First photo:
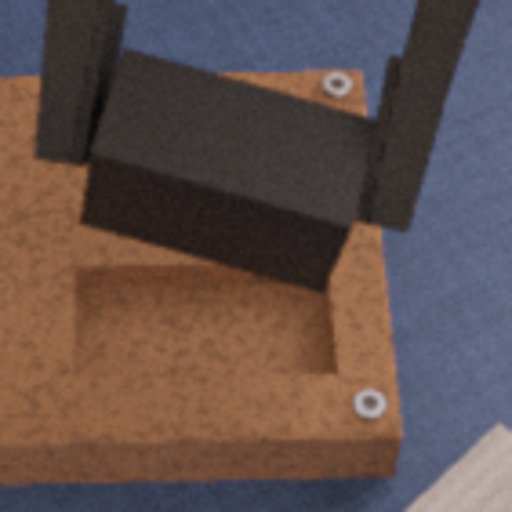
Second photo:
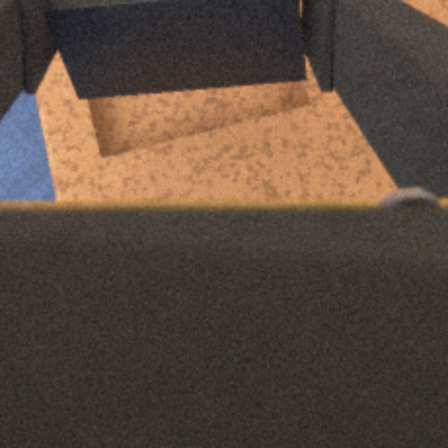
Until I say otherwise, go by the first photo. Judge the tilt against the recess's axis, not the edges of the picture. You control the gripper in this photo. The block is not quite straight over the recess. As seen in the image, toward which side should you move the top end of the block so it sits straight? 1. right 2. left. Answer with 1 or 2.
2

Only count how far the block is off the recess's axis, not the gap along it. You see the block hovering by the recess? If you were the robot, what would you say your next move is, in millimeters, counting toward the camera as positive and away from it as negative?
+5.7 mm

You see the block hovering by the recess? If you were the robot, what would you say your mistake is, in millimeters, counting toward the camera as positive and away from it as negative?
-5.7 mm

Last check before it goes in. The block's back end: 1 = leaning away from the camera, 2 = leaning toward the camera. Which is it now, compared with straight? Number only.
2

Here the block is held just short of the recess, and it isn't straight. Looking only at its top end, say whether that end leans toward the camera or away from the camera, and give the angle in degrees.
Toward the camera, 11°

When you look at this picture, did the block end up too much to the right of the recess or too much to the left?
right

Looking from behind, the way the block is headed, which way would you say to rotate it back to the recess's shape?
Counterclockwise.

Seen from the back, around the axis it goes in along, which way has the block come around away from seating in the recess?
Clockwise

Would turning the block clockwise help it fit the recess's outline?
No.
